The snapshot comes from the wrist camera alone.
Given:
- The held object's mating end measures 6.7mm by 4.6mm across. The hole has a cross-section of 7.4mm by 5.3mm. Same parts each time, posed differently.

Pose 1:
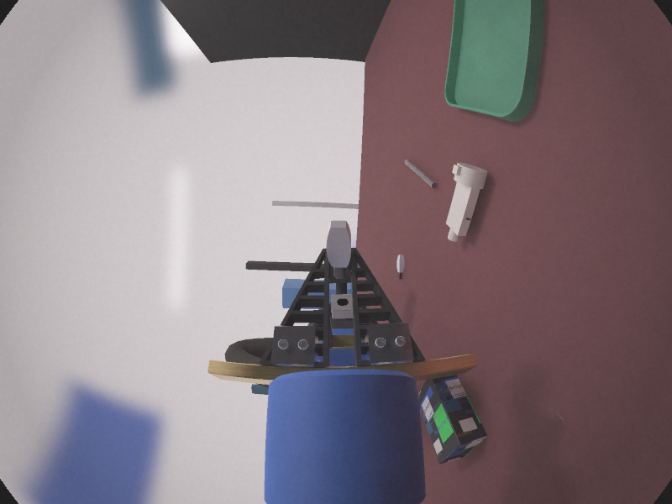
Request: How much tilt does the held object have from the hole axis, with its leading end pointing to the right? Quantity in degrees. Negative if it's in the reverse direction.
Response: 0

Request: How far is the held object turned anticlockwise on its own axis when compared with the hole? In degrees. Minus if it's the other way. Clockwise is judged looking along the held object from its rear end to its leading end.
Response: -4

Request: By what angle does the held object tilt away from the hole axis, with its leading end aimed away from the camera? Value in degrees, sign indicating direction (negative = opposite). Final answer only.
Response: -2

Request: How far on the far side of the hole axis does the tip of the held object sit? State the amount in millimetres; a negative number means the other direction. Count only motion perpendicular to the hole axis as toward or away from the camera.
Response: -0.9

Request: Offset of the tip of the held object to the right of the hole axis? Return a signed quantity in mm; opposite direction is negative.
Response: -1.2
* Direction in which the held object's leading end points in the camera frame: [0.03, 0.71, 0.71]

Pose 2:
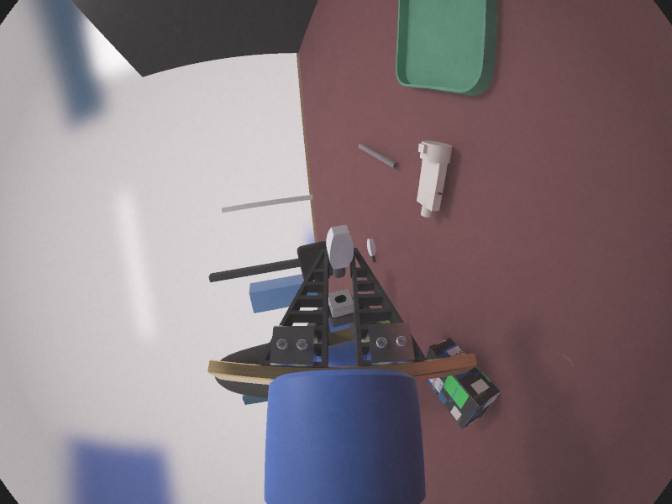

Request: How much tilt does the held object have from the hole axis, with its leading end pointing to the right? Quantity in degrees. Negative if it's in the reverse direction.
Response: -2

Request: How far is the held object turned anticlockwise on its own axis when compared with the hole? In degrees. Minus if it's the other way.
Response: -3

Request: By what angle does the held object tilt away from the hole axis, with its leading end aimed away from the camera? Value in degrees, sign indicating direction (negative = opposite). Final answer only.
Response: 2

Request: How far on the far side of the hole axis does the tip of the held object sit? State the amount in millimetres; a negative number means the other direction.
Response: 1.8

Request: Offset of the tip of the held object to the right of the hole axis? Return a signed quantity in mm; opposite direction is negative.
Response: -0.4
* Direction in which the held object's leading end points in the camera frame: [0.00, 0.62, 0.79]
